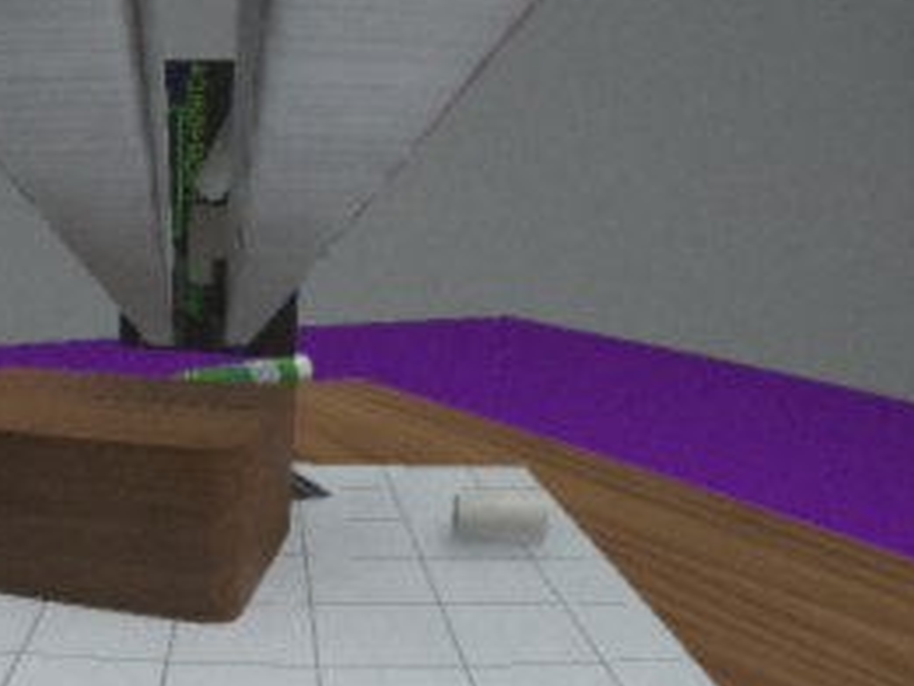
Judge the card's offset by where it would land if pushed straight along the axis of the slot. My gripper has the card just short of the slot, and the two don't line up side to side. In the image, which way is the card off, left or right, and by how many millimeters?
Right, 12 mm

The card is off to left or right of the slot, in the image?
Right
